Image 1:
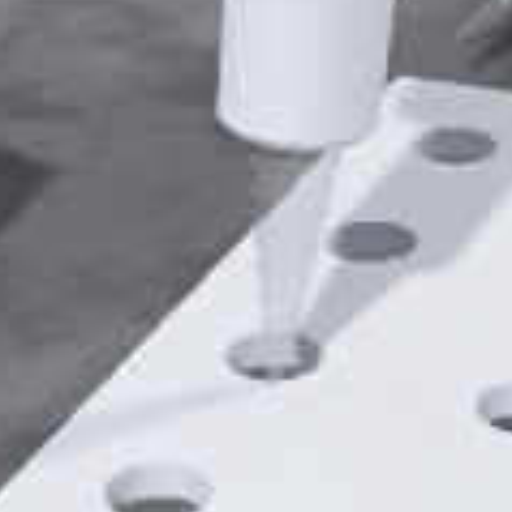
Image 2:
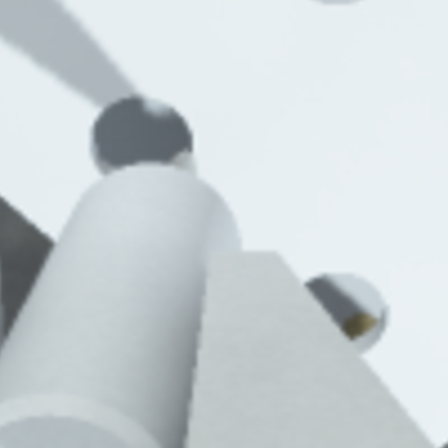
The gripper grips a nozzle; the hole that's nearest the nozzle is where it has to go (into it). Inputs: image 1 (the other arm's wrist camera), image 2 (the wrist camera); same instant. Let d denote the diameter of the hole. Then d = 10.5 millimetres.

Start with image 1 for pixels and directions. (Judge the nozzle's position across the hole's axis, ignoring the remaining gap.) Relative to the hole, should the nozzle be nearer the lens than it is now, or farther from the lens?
Farther
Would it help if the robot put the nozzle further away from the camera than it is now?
Yes
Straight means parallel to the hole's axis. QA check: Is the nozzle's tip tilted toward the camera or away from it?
The tip is tilted 5.4° toward the camera.
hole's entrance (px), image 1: [274, 355]
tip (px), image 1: [275, 376]
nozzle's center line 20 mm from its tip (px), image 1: [292, 188]
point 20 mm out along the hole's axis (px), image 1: [272, 177]
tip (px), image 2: [185, 160]
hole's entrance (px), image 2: [141, 145]
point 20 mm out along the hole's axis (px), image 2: [126, 230]
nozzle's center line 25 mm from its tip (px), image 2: [156, 241]
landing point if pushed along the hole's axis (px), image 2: [185, 158]
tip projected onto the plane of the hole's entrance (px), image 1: [275, 378]
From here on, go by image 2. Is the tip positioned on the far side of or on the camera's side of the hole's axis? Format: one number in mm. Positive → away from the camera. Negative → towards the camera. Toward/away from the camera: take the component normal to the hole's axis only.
0.8
